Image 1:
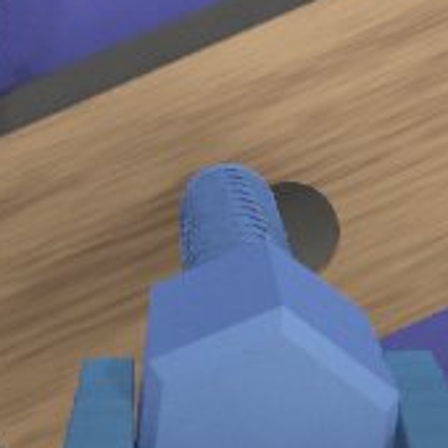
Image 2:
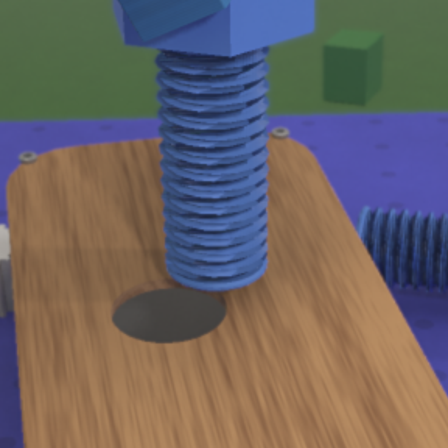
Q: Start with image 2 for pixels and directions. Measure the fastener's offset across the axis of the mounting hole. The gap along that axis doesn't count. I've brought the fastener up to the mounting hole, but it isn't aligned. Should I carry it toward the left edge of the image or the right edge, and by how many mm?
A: The left edge, 9 mm

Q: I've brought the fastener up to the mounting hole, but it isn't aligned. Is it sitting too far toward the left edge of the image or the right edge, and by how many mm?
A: The right edge, 9 mm

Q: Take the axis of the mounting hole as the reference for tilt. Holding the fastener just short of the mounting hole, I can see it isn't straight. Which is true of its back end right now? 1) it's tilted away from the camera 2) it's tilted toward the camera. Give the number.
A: 1

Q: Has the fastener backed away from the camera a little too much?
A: Yes

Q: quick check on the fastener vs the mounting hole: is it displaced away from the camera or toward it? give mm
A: away from the camera, 11 mm
